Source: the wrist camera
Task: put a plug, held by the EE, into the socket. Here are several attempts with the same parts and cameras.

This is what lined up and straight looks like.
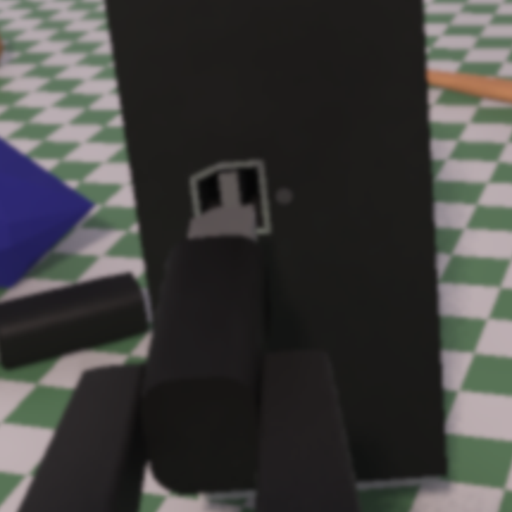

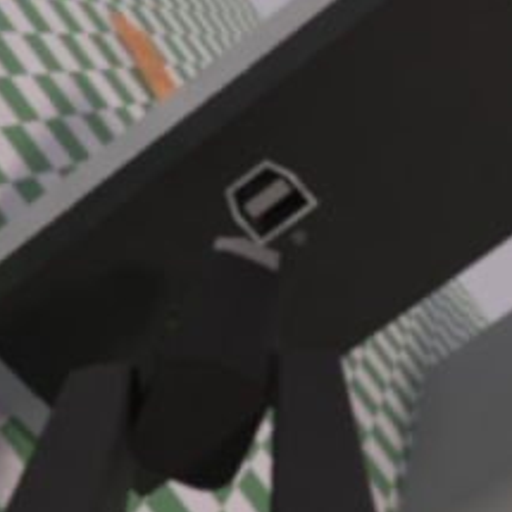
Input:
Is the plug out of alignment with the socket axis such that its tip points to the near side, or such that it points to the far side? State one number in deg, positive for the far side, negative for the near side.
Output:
6
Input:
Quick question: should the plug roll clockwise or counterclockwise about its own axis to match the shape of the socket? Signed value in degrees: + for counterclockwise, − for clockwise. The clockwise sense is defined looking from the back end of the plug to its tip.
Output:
-28
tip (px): [237, 270]
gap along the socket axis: 21 mm

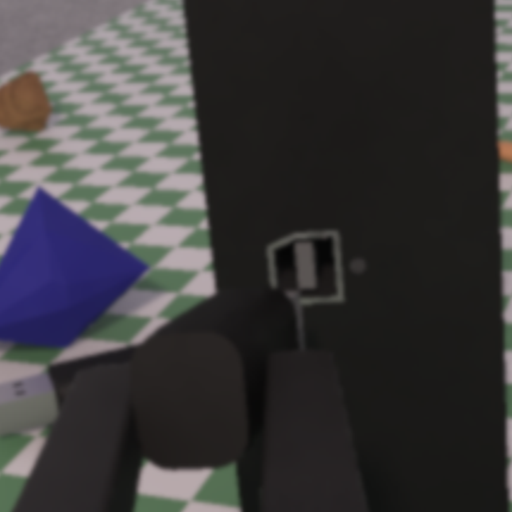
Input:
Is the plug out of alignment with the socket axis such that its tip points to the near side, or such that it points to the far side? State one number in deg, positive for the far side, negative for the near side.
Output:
17
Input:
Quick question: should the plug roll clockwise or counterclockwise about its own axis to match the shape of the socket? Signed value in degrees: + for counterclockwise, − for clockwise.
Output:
-2
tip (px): [272, 326]
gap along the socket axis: 15 mm

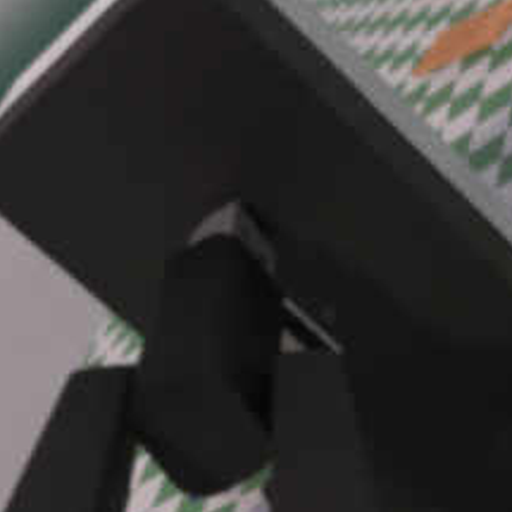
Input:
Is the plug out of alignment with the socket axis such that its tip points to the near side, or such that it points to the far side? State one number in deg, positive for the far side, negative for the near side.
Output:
1
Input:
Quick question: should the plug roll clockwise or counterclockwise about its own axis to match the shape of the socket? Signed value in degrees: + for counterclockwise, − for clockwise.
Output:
11
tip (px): [229, 241]
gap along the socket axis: 2 mm

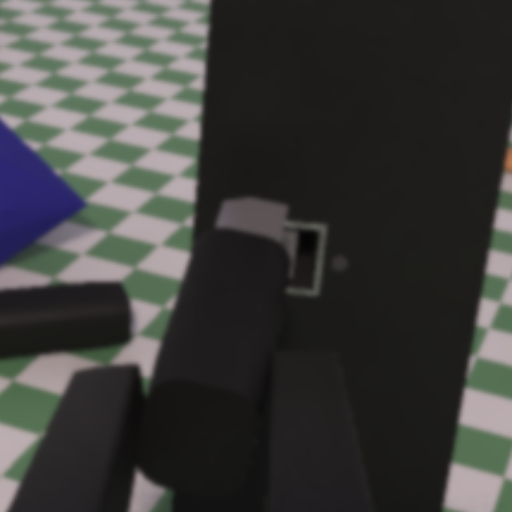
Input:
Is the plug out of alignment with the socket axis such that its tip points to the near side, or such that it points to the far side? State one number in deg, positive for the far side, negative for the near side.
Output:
-2
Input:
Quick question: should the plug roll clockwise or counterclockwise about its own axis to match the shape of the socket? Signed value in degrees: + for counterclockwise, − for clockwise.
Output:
6
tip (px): [250, 228]
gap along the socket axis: 9 mm

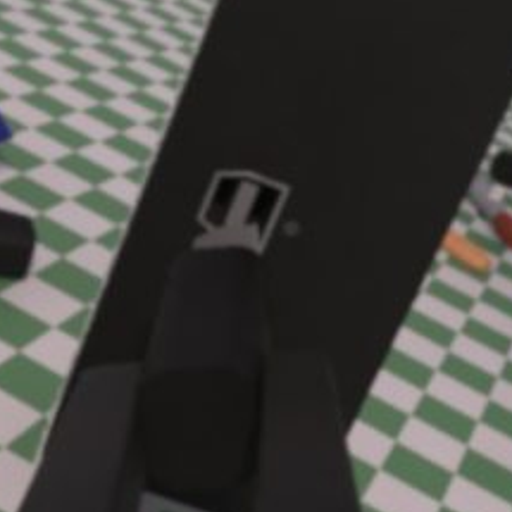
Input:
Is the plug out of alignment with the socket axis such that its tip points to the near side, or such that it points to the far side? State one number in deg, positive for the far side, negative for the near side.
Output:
2
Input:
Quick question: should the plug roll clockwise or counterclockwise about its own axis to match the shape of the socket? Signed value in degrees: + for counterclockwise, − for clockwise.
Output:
-27
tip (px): [229, 257]
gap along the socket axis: 11 mm

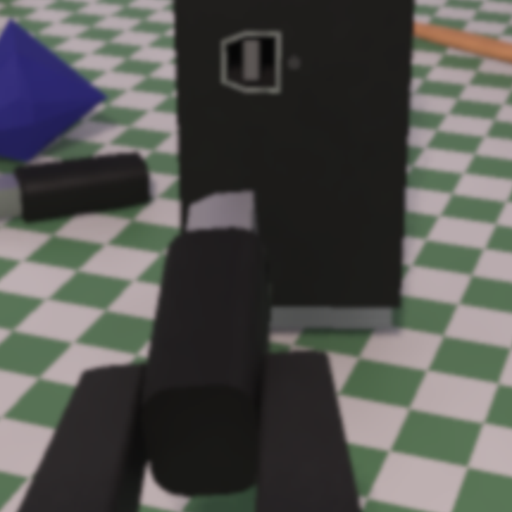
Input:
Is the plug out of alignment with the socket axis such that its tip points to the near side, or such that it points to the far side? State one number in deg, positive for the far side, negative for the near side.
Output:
-3
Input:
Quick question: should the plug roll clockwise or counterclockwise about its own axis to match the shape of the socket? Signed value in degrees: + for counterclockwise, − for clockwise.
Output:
-5
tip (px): [224, 223]
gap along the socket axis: 57 mm

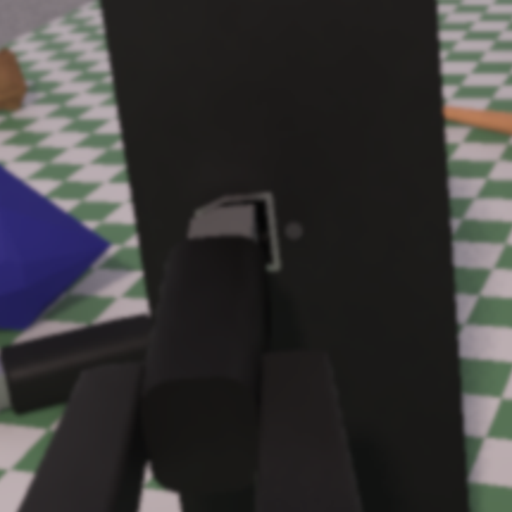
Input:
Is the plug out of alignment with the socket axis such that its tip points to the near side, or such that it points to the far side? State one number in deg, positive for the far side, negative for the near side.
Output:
-2
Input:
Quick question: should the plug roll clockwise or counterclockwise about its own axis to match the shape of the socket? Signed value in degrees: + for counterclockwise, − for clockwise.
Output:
1
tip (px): [225, 237]
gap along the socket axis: 2 mm
